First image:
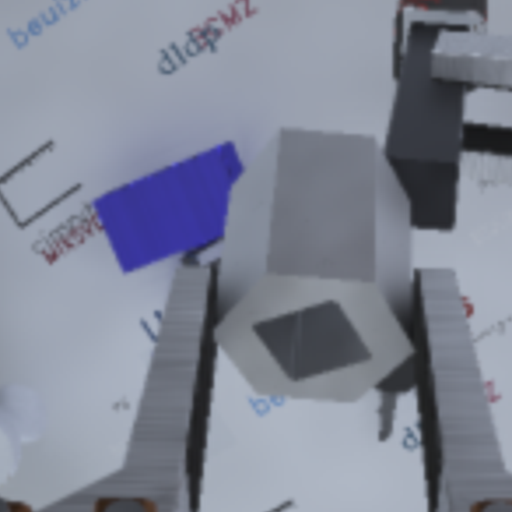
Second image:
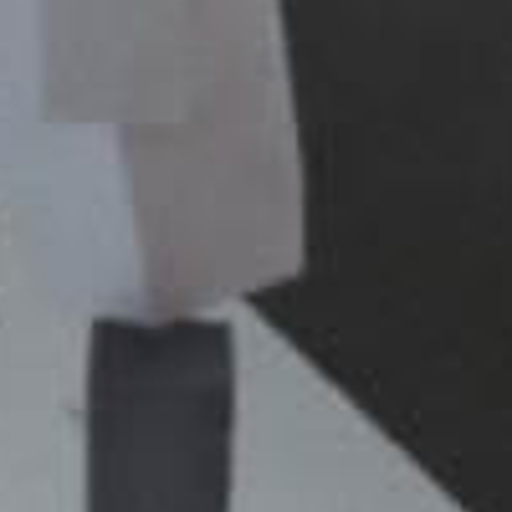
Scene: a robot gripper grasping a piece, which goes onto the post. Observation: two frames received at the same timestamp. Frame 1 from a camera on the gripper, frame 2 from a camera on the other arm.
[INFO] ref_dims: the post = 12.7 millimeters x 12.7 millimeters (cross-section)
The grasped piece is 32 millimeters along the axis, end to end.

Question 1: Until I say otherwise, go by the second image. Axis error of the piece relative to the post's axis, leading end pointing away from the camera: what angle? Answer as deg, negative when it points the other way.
6

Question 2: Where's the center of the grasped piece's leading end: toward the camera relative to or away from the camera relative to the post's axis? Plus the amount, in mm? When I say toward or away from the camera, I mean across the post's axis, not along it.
away, 15.5 mm

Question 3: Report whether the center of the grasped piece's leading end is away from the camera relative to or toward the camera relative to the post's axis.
away

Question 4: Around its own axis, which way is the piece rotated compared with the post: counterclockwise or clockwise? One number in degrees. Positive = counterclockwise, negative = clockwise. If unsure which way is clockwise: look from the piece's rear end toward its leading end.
25

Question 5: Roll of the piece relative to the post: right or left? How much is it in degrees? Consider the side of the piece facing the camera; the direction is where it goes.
right, 25°

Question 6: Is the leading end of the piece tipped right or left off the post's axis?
right

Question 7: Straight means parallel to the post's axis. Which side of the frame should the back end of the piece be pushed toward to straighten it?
Right
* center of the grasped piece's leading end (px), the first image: [321, 193]
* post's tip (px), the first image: [418, 194]
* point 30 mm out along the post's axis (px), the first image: [402, 299]
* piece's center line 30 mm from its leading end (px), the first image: [313, 330]
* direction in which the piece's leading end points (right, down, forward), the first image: [0.03, -0.70, 0.71]
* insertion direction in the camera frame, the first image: [0.14, -0.55, 0.82]
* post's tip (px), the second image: [161, 350]
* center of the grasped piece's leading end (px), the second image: [169, 244]
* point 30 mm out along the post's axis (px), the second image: [171, 17]
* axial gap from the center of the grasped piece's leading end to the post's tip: 3.1 mm
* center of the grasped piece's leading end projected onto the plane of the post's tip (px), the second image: [168, 274]
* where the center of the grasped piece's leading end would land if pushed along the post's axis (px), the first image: [323, 183]

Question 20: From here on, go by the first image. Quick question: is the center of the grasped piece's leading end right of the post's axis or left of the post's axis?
left
